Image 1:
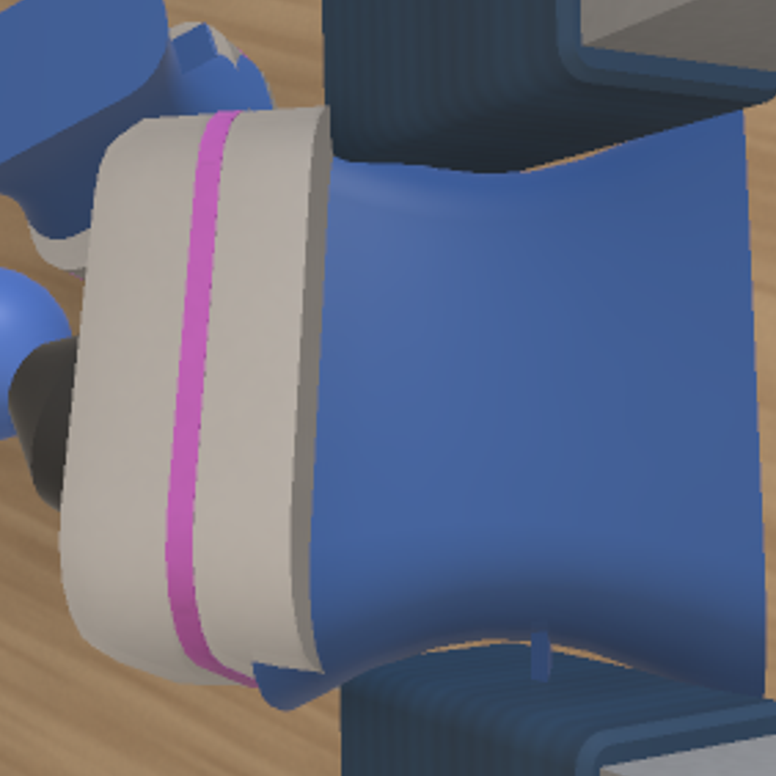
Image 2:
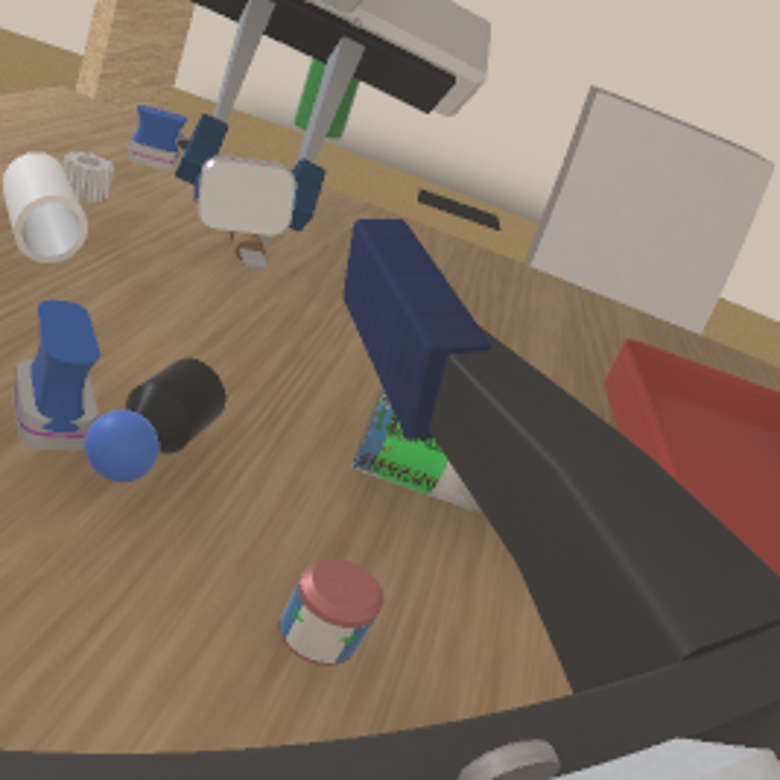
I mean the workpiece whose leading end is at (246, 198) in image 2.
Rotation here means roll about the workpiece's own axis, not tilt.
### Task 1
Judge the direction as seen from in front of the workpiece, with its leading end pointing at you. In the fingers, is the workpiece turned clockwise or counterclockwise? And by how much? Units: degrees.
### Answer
18 degrees counterclockwise
